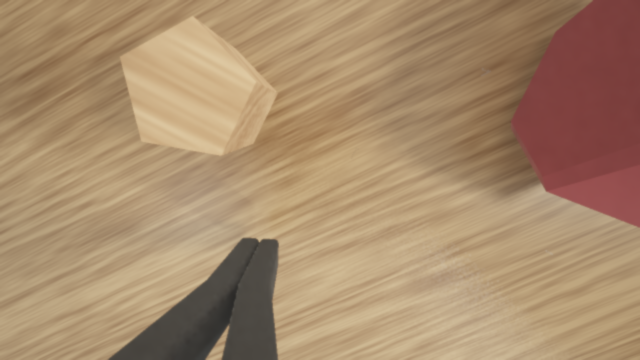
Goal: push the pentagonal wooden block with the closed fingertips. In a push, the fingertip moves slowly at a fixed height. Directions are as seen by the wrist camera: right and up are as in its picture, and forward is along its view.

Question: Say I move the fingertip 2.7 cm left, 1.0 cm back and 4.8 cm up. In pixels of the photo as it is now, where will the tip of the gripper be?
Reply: (169, 110)

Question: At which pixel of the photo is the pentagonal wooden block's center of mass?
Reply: (212, 96)

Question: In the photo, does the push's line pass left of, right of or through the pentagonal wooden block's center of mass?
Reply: Left of it

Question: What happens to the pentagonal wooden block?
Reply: It slides, and turns clockwise by about 30° (seen from above).
